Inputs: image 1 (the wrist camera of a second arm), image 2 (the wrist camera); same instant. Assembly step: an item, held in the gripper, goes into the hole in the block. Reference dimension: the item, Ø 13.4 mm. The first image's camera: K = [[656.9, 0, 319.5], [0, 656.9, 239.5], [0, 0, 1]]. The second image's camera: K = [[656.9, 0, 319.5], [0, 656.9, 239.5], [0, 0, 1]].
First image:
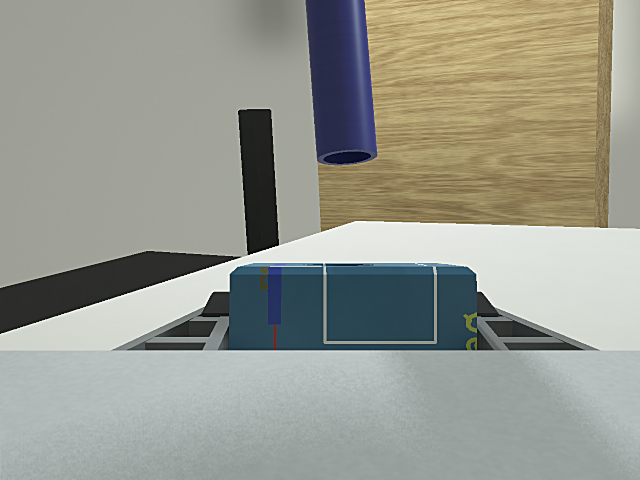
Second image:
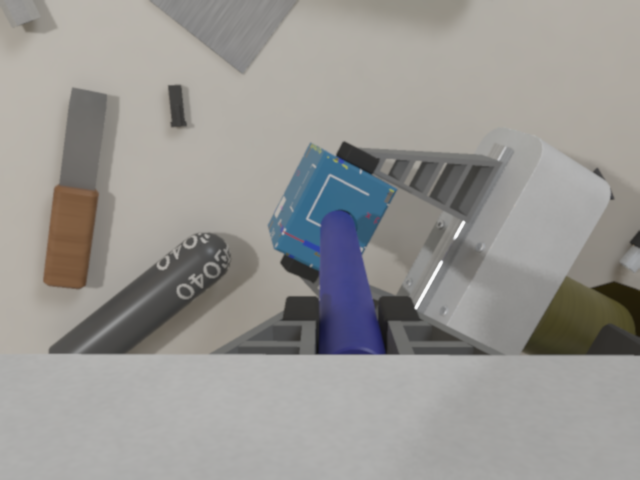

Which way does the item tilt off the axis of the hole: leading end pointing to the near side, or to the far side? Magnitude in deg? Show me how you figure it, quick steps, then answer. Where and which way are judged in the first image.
If it were straight, the item would be seen about 98° from end-on
It's seen about 104° from end-on
Its rear end leans 104 - 98 = 6° to the far side, so its leading end points to the near side
So: 6° to the near side
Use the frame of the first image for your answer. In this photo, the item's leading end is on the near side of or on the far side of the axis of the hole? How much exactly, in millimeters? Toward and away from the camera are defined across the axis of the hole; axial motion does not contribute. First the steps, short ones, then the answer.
The first image: leading end at (347, 157), hole at (338, 264)
The second image: leading end at (337, 227), hole at (339, 227)
Let g be the gap along the axis, d the offset away from the first image's camera, and s the offset to the right in the first image
s ≈ 1.8 mm
In the first image it looks 23.6 mm out along the axis: 1.0 g + 0.03 d = 23.6
In the second image it looks -0.5 mm out along the axis: 0.25 g - 0.9 d - 0.36 s = -0.5
Solving: g = 23.4 mm, d = 6.3 mm
So: 6.3 mm to the far side
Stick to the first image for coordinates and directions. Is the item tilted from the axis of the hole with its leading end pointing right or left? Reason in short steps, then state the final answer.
Leading end at (347, 157)
30 mm back along its center line: (337, 28)
If it were straight, that would be at (347, 22)
The difference has a component of 10.0 px left
At about 4.48 px/mm, that's 10.0 / 4.48 = 2.2 mm
Its rear end leans asin(2.2 / 30) = 4° that way, so its leading end points right
So: Right
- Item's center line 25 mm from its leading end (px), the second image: (339, 242)
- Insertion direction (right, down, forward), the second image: [-0.13, -0.21, 0.97]
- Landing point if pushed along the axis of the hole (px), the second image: (328, 216)
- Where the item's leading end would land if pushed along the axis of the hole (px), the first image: (347, 264)
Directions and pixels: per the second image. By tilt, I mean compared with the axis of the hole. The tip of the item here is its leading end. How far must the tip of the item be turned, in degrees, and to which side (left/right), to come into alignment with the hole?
8 degrees, left
